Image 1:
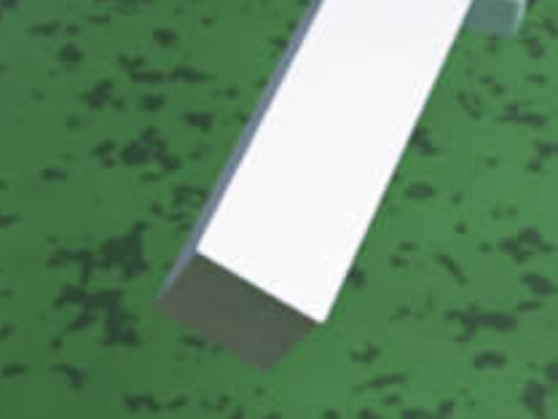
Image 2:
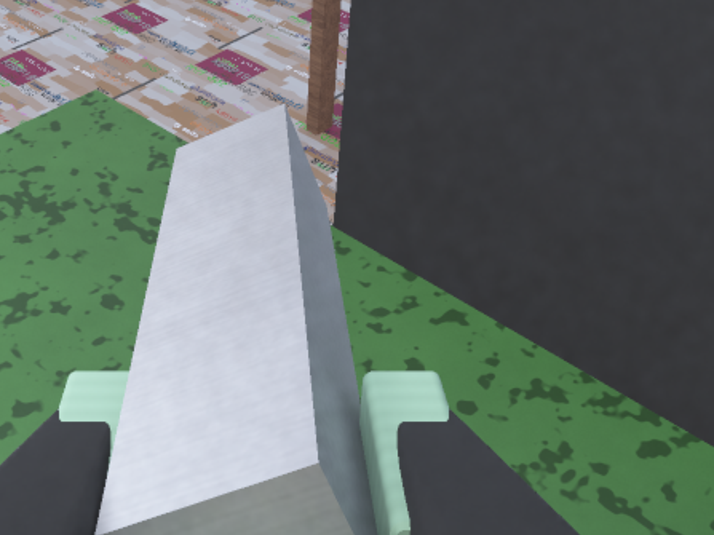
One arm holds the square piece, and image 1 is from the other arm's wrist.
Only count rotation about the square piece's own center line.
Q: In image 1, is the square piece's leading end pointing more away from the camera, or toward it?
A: toward
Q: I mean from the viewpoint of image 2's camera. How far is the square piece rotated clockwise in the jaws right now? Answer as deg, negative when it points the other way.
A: -23
